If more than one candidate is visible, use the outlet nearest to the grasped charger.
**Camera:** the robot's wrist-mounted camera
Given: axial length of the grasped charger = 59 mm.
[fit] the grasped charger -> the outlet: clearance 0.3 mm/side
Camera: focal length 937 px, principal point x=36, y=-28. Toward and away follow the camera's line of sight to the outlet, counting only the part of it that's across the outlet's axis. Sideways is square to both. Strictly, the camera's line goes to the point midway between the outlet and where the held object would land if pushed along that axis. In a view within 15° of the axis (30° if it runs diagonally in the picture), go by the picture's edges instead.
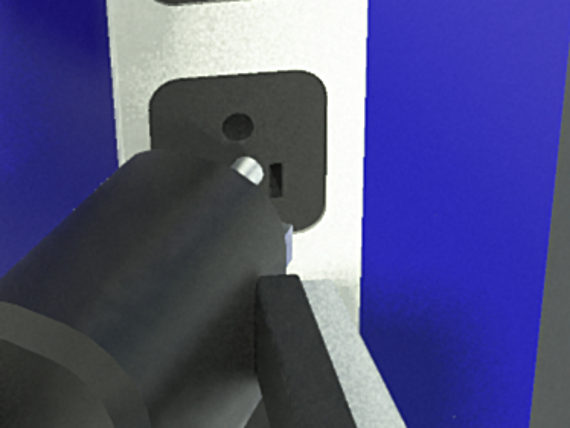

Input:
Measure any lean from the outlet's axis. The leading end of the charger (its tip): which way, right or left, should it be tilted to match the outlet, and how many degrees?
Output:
Left, 32°
